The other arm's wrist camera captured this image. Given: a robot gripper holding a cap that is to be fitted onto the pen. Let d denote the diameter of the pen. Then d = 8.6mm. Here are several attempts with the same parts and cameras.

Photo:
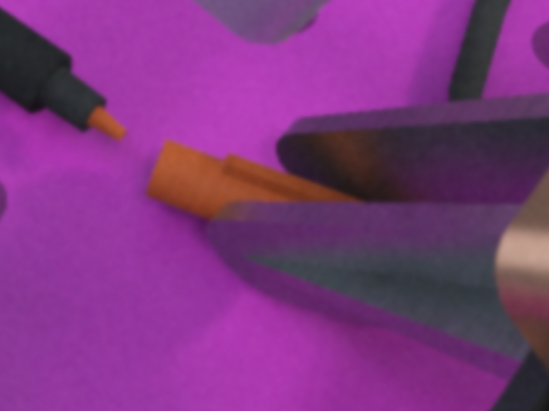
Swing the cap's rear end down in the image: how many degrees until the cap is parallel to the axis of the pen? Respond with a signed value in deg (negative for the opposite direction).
15

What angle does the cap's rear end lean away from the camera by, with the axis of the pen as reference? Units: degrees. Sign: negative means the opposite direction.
10

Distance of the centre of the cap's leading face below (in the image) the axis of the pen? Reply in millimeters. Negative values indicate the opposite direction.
1

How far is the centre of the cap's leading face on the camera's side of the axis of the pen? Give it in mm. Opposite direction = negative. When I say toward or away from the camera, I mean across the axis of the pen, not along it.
-1
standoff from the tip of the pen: 8 mm

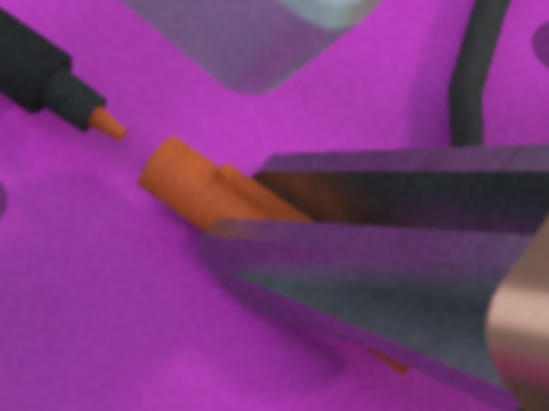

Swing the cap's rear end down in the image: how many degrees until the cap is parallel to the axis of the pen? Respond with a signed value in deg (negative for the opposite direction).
0

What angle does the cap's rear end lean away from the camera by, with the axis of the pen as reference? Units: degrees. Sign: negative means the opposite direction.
0

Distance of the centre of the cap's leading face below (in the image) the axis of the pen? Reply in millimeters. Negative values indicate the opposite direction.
0

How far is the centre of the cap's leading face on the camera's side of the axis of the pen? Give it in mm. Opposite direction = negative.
0
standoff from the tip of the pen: 8 mm

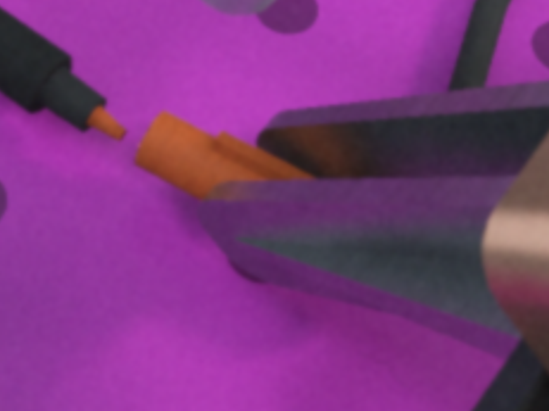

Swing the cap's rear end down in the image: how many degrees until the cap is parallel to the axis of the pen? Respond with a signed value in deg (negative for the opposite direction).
7

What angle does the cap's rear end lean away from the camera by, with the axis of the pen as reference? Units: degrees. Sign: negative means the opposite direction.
3

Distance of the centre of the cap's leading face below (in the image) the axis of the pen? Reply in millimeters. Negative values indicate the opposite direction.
-2

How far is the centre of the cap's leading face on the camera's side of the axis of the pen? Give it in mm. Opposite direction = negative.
4
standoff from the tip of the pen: 5 mm
